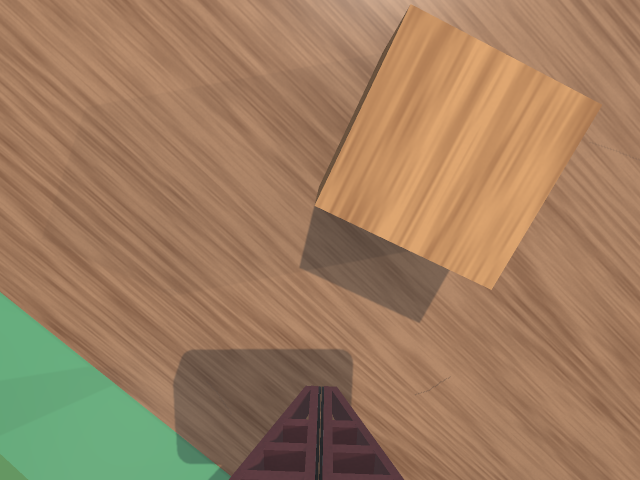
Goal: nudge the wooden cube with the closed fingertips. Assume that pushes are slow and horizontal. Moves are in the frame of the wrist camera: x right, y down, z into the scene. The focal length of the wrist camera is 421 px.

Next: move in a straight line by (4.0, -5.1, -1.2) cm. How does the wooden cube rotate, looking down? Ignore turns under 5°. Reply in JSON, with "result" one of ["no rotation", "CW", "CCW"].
{"result": "CCW"}
